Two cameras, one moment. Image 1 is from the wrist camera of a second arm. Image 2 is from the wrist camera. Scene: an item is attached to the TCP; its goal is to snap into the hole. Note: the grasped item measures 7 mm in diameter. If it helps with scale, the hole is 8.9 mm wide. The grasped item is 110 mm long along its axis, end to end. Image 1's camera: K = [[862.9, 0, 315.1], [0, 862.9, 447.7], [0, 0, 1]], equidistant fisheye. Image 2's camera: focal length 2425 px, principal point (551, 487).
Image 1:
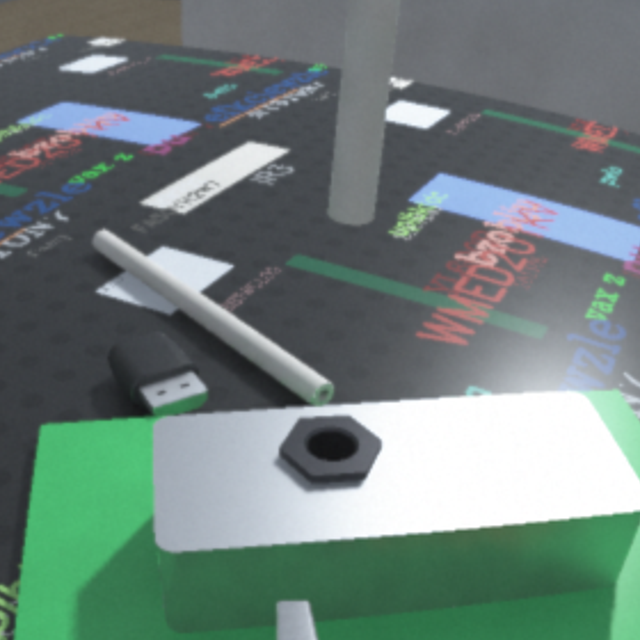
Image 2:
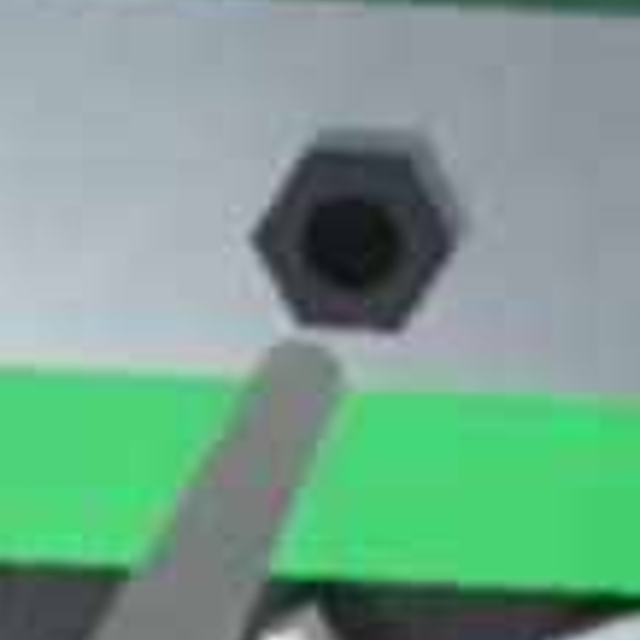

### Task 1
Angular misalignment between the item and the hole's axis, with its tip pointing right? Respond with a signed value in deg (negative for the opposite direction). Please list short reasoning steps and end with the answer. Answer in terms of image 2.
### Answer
Tip at (298, 383)
50 mm back along its center line: (181, 615)
If it were straight, that would be at (213, 633)
The difference has a component of 31.4 px left
At about 17.97 px/mm, that's 31.4 / 17.97 = 1.7 mm
Its rear end leans asin(1.7 / 50) = 2° that way, so its tip points right
Final answer: +2

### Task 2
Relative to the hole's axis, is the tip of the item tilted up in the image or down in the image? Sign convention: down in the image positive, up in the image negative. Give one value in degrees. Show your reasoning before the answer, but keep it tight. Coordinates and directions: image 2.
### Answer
Tip at (298, 383)
50 mm back along its center line: (181, 615)
If it were straight, that would be at (213, 633)
The difference has a component of 17.4 px up in the image
At about 16.72 px/mm, that's 17.4 / 16.72 = 1.0 mm
Its rear end leans asin(1.0 / 50) = 1° that way, so its tip points down in the image
Final answer: +1
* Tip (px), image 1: (350, 214)
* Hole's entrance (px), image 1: (331, 443)
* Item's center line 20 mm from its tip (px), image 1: (364, 90)
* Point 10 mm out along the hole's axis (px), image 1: (334, 399)
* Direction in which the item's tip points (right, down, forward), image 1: [-0.08, 0.76, 0.64]
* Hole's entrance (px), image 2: (352, 245)
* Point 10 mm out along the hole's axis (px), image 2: (344, 270)
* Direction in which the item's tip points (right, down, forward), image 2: [0.03, -0.30, 0.95]
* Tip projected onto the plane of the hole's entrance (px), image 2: (344, 249)
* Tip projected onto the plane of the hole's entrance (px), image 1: (335, 441)

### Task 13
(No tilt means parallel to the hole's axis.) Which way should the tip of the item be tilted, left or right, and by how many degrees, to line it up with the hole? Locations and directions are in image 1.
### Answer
Right, 2 degrees

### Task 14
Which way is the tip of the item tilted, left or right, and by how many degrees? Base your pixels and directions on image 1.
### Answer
Left, 2 degrees

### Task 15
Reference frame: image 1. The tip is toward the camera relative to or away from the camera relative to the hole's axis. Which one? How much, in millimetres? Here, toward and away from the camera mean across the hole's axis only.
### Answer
0.6 mm away
